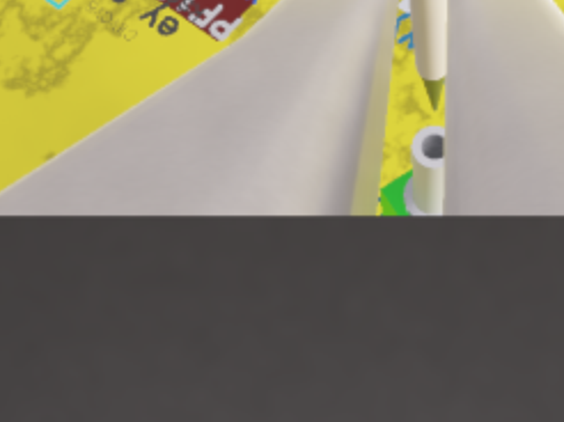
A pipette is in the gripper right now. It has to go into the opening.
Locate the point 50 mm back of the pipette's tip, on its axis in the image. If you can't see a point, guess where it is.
(430, 24)

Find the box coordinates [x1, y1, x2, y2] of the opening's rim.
[420, 134, 448, 159]

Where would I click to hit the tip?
(435, 108)

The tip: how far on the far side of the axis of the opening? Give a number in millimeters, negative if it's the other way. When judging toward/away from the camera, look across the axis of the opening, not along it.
-4

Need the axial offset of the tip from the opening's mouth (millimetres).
29 mm

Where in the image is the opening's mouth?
(434, 146)

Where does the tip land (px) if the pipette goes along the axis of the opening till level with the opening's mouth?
(433, 165)

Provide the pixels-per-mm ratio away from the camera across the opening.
4.3

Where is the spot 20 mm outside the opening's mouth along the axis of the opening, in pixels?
(435, 108)

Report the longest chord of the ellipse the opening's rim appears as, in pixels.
27 px

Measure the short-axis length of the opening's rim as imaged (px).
25 px

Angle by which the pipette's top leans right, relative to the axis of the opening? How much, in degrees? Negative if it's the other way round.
-1

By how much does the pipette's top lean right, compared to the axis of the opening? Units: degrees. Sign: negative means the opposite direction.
-1

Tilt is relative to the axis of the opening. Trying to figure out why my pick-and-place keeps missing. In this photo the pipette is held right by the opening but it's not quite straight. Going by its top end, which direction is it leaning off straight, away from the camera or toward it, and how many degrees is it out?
Toward the camera, 10°

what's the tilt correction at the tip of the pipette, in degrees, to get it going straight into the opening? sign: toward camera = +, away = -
+10°
